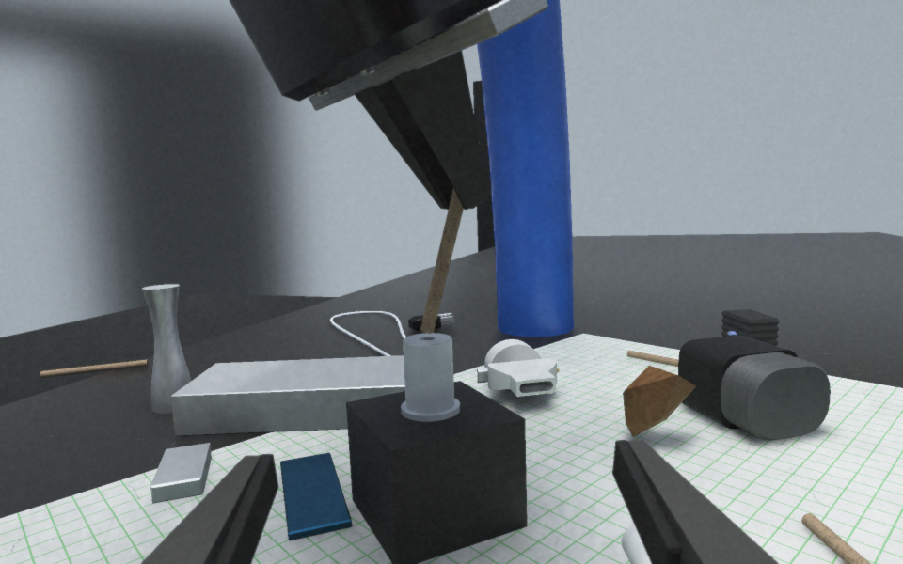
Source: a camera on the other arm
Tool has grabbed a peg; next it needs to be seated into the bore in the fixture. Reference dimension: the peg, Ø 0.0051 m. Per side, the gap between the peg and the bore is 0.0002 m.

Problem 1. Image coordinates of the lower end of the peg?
[427, 330]

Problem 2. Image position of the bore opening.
[427, 338]

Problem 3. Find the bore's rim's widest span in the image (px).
14

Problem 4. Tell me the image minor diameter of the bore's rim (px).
3

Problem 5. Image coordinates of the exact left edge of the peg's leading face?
[420, 329]

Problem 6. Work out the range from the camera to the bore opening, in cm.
21.5 cm

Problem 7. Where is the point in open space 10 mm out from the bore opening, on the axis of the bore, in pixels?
[426, 312]

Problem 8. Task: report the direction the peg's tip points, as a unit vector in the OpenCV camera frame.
[-0.23, 0.92, 0.33]

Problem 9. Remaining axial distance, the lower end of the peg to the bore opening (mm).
3.1 mm

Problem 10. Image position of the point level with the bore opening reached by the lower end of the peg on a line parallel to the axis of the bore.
[427, 338]

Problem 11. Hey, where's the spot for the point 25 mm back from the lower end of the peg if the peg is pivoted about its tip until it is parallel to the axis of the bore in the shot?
[424, 264]

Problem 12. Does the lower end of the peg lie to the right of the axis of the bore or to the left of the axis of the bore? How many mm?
0.1 mm left

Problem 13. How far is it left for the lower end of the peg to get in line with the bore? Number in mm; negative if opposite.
-0.1

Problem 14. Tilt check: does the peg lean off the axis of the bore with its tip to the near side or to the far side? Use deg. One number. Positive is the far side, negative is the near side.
13

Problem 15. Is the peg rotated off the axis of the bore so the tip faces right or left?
Left

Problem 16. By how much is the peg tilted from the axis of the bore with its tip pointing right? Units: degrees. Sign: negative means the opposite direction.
-14

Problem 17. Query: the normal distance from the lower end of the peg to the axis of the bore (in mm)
0.1
